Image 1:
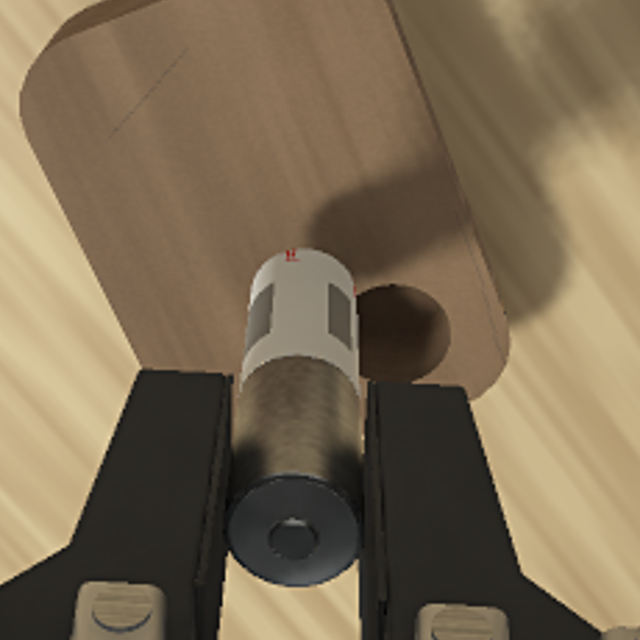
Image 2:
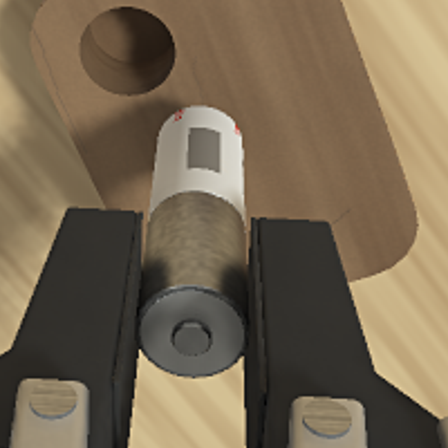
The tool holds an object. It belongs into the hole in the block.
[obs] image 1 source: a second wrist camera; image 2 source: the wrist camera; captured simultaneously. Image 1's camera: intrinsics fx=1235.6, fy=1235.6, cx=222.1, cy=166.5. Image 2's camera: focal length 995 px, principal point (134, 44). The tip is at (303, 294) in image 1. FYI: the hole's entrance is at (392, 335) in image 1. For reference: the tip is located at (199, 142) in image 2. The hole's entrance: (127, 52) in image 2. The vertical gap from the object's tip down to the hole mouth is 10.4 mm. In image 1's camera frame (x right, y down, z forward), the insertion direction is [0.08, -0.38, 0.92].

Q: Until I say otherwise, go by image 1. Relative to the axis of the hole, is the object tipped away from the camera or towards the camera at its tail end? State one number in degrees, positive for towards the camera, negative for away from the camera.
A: 0

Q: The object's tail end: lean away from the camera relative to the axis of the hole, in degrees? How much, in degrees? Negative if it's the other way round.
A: 0

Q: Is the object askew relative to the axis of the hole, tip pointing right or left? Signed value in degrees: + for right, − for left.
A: 0

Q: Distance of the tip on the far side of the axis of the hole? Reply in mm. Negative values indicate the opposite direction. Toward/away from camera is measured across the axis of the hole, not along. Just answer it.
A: -12.8

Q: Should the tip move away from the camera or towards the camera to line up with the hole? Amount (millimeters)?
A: Away, 12.8 mm

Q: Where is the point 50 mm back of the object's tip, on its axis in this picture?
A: (293, 533)

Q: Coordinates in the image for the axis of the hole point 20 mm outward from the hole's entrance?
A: (399, 411)

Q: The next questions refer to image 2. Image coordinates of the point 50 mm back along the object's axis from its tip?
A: (191, 334)

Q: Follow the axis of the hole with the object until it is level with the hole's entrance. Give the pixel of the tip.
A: (201, 115)

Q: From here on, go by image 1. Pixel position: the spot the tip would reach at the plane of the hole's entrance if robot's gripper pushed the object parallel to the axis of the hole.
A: (305, 259)
